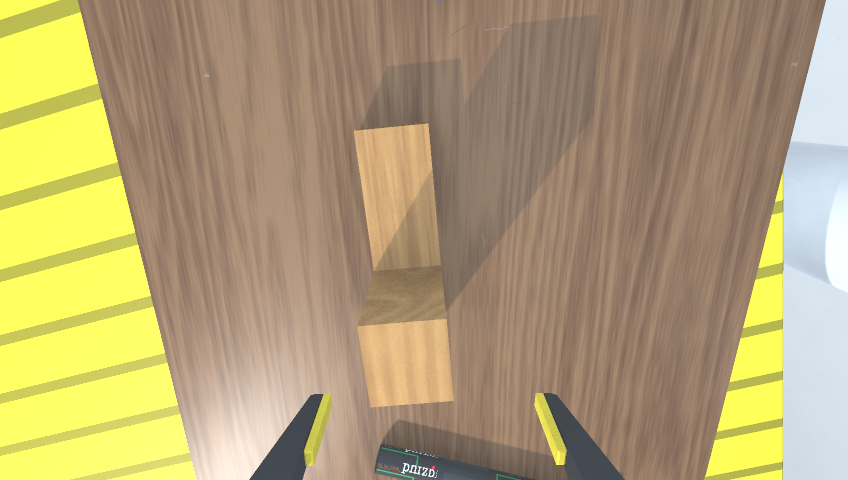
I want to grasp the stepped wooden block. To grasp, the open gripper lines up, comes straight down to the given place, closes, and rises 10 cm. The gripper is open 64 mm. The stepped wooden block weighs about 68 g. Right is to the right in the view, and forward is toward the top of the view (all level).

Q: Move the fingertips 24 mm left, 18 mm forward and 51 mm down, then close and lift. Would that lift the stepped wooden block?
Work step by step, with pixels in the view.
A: Open fingertips: (296, 282) and (448, 281)
Their height above the table: 40 mm
Way in: clear.
The fingers overlap it by 29 mm from their tips.
They meet a corner or a slope.
That's too steep for friction to hold.
Answer: No
